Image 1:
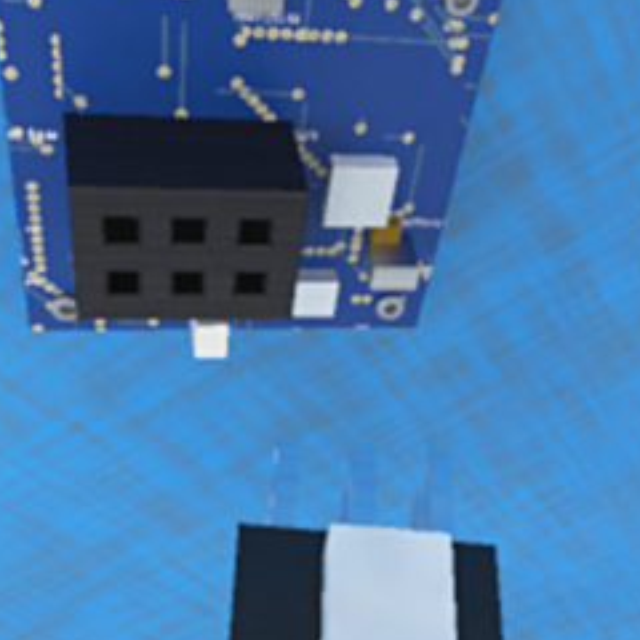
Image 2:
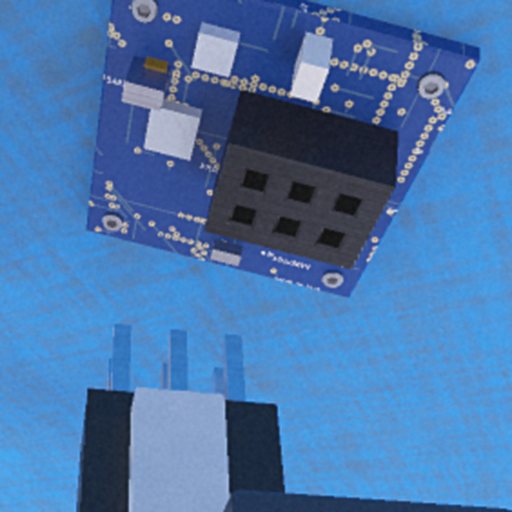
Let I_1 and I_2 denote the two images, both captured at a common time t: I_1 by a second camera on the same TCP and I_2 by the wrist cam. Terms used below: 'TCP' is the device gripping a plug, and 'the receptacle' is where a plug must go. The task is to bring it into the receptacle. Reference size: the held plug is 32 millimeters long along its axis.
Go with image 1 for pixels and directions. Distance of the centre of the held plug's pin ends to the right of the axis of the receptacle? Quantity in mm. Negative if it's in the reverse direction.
15
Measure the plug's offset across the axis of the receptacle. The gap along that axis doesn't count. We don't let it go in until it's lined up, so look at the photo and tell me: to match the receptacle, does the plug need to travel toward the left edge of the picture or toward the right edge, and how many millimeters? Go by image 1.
Toward the left edge, 15 mm
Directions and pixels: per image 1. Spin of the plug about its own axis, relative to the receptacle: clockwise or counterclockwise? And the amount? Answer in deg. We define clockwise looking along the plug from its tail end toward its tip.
1° counterclockwise
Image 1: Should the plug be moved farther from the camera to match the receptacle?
No
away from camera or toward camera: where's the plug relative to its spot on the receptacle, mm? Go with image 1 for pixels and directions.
away from camera, 3 mm
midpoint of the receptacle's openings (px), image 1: (189,260)
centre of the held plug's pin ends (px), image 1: (357,473)
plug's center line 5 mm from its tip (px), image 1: (357,510)
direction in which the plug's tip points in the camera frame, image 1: [0.00, -0.84, 0.55]
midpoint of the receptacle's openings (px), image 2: (294,212)
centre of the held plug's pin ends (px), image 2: (173,351)
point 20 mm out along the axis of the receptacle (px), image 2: (281,298)
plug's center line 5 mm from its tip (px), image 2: (173,379)
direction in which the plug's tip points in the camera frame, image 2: [0.00, -0.84, 0.55]
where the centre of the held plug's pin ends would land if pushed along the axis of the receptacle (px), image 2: (210,191)
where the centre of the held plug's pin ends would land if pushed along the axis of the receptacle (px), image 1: (307,259)
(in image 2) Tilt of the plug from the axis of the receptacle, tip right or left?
left
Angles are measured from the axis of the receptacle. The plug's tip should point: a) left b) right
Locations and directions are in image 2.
b
